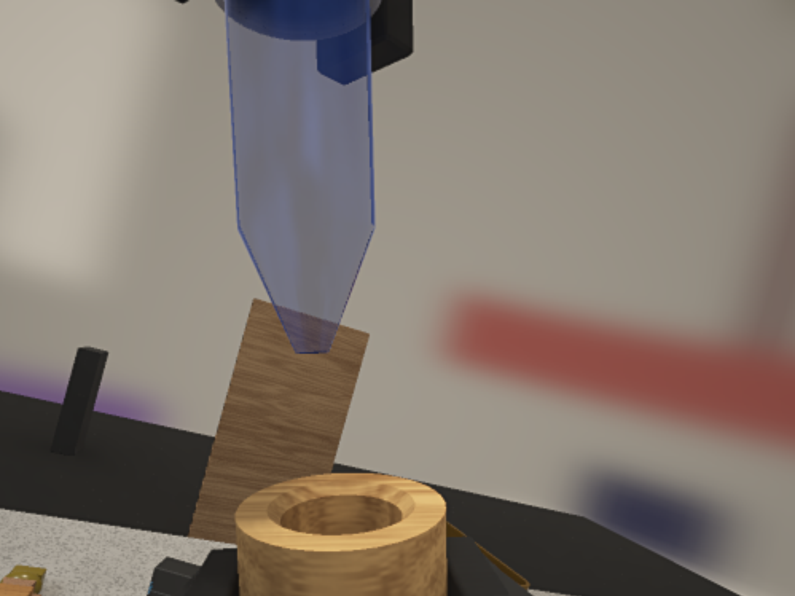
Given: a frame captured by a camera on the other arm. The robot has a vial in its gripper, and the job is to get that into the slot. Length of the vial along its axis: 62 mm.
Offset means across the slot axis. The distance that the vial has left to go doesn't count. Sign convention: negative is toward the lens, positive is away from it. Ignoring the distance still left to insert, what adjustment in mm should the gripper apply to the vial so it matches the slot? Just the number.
5.2
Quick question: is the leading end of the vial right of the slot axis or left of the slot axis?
left
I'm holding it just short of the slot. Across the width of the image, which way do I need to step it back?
To the right.
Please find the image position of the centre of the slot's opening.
(341, 504)
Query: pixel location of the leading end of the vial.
(312, 352)
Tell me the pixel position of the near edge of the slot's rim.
(343, 528)
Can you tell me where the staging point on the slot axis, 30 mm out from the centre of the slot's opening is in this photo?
(334, 316)
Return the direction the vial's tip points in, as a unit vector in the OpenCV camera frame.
[0.03, 0.99, 0.12]
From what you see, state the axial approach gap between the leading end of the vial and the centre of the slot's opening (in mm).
24.8 mm
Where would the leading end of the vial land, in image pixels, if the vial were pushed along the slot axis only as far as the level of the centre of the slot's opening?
(319, 517)
